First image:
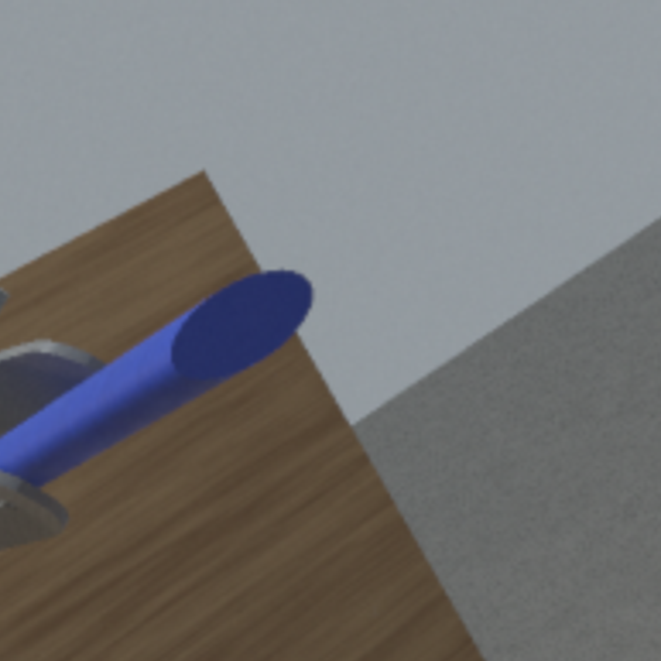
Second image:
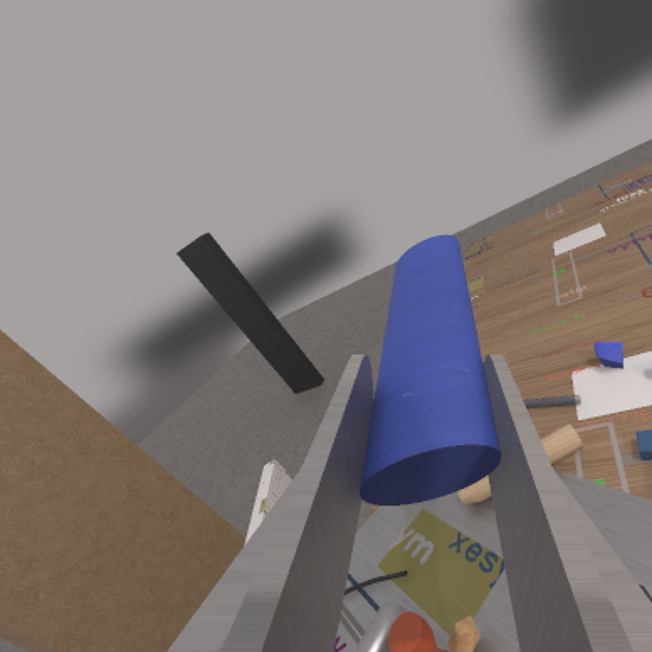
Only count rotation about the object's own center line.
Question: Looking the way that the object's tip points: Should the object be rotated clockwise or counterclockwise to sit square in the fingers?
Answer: clockwise
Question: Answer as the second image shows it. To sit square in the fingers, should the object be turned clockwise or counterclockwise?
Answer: clockwise
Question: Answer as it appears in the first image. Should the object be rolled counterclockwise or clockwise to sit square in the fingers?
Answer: counterclockwise
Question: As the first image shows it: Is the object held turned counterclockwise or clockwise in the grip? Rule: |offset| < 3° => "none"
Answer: clockwise
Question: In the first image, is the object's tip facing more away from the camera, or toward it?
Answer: toward
